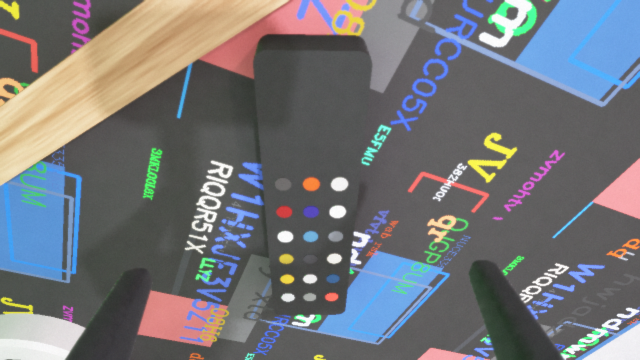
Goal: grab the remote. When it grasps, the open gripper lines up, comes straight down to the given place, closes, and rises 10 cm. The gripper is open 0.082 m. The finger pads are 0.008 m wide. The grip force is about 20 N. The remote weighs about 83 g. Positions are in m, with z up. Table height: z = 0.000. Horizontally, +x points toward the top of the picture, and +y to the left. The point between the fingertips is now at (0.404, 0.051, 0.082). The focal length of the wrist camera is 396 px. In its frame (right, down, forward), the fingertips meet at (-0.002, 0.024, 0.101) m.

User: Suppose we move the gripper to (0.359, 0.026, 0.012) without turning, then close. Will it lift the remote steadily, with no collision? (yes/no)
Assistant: no
